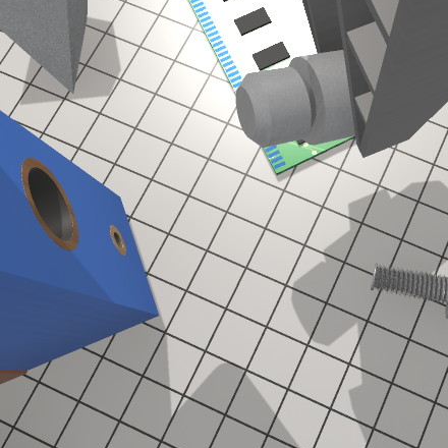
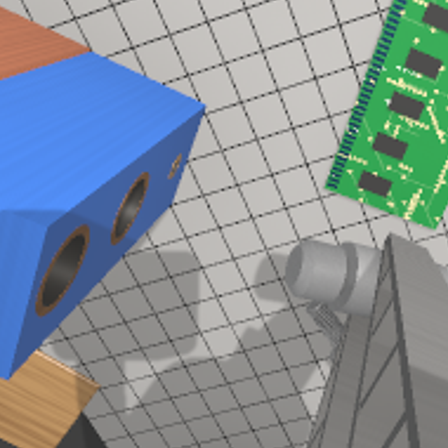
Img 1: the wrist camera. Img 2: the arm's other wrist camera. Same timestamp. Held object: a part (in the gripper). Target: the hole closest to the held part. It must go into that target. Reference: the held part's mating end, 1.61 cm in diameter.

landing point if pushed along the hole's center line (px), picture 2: [133, 197]
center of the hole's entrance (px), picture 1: [51, 204]

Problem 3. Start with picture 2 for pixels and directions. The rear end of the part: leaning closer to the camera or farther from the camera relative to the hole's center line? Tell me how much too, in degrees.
farther, 19 deg

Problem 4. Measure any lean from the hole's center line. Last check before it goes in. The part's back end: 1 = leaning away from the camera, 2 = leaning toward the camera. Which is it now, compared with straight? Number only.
1
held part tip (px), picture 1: [245, 112]
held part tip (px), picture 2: [293, 265]
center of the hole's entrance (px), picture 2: [130, 208]
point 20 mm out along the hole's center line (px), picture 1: [145, 167]
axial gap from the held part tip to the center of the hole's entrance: 43.4 mm
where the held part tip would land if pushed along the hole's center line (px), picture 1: [46, 189]
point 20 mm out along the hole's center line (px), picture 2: [205, 240]

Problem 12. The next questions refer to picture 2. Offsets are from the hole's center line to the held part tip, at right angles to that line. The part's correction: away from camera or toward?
Away from the camera.

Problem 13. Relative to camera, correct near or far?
Far

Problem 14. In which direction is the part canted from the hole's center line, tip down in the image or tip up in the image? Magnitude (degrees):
down, 10 deg
